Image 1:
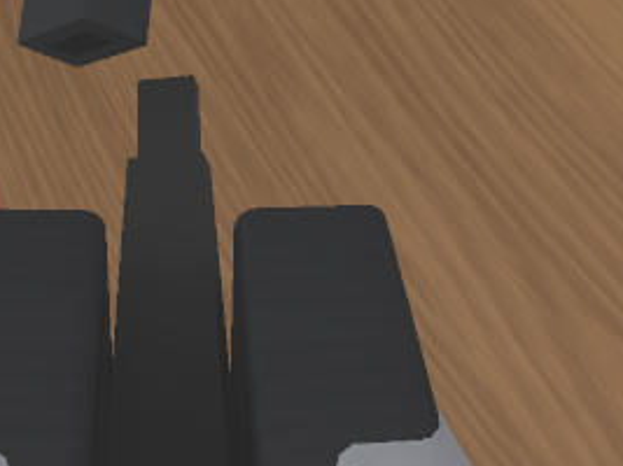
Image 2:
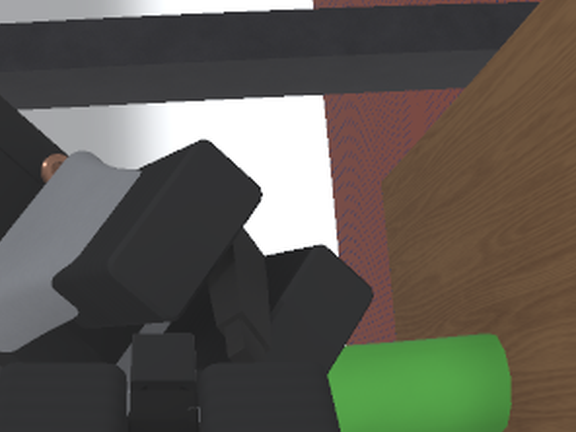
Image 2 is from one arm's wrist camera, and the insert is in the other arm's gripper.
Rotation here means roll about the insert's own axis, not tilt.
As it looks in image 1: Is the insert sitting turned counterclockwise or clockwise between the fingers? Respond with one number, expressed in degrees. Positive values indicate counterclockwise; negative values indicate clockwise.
12
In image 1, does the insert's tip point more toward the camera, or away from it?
away
